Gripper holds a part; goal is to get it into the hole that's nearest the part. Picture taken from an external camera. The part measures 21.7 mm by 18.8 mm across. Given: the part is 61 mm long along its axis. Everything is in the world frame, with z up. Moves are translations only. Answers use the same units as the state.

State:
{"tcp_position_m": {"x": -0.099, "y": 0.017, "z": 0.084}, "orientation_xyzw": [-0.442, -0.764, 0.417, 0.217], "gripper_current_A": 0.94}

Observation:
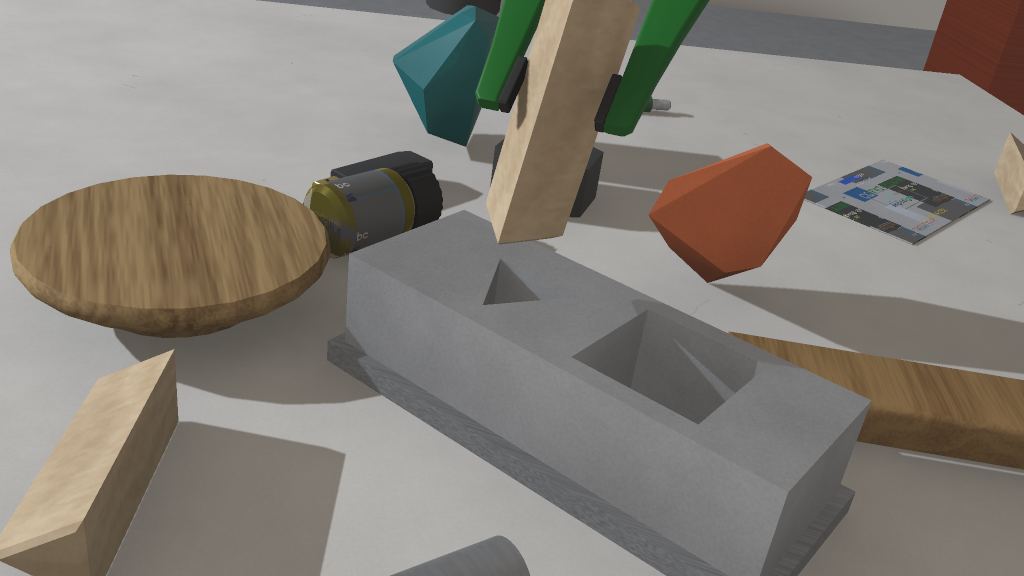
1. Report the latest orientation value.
[-0.442, -0.764, 0.417, 0.217]

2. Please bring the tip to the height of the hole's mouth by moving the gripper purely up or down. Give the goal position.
{"x": -0.099, "y": 0.017, "z": 0.066}
